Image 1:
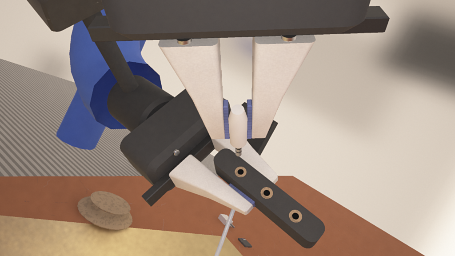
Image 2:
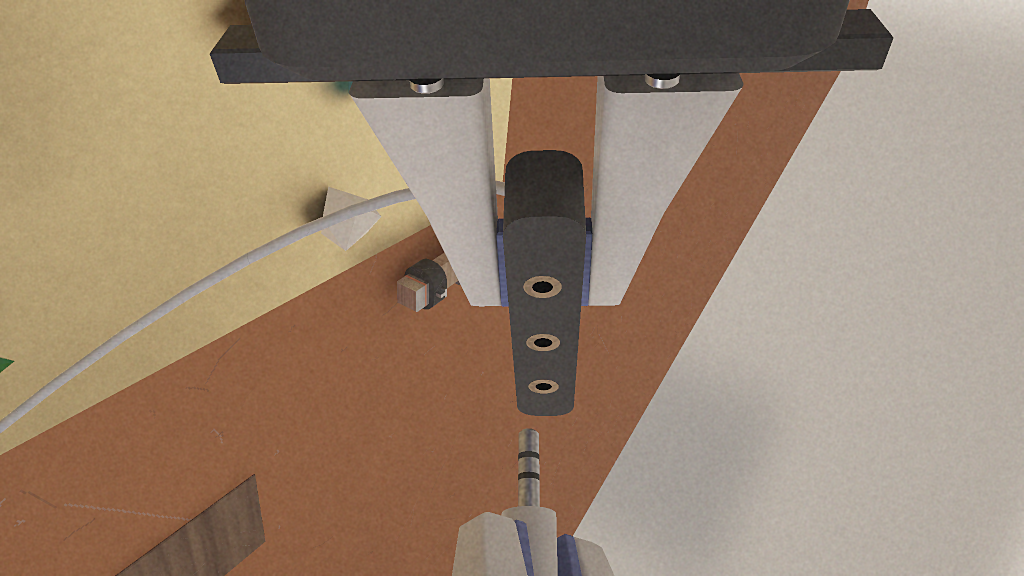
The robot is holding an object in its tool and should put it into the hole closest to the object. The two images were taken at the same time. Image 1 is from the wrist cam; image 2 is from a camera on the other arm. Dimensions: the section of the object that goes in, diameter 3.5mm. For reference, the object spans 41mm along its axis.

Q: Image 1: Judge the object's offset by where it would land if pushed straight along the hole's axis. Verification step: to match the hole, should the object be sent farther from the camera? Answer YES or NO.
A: YES
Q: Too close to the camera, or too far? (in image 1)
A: Too close.
